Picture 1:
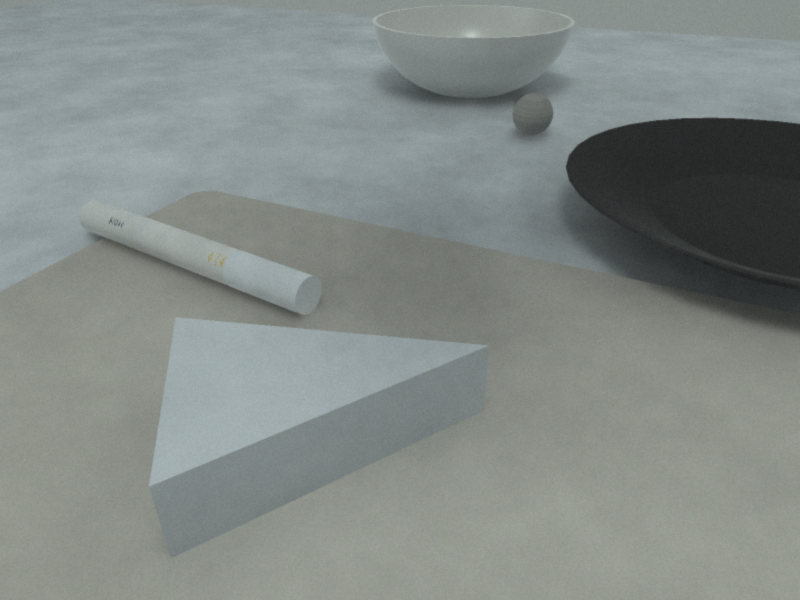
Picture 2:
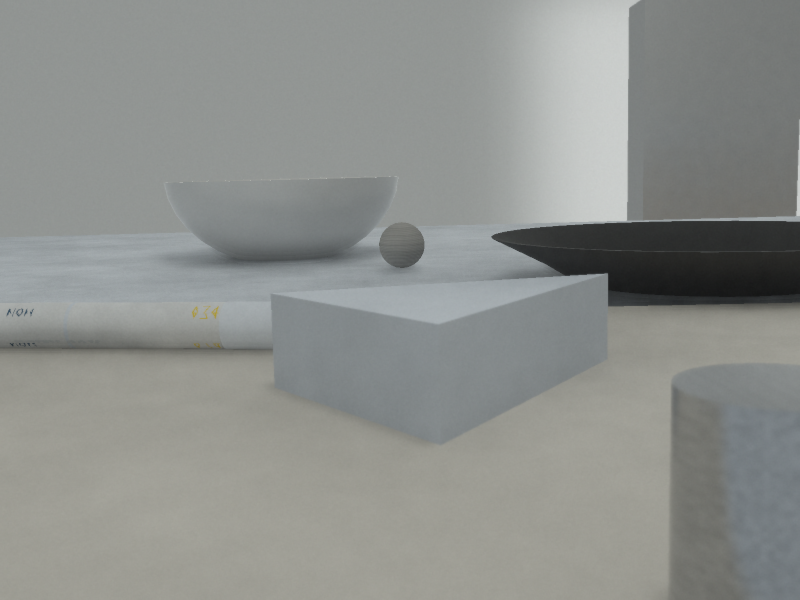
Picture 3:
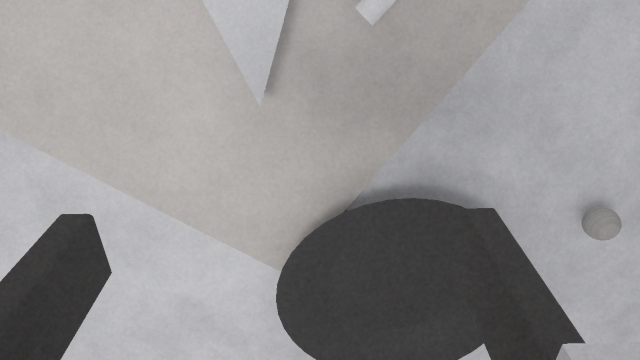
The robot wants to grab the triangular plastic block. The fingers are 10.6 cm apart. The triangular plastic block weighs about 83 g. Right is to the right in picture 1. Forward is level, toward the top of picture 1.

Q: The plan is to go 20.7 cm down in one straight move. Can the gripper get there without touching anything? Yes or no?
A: No
